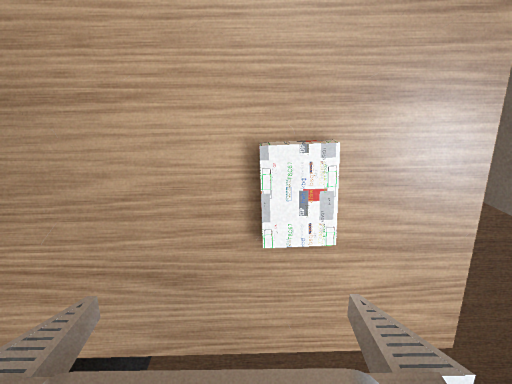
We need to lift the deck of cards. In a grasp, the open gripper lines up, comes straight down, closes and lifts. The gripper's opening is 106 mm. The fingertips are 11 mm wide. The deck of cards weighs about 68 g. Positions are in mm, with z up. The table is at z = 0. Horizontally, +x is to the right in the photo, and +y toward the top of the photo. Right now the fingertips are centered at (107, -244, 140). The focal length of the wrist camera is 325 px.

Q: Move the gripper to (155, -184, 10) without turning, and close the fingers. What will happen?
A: The fingers miss it, and close on air.
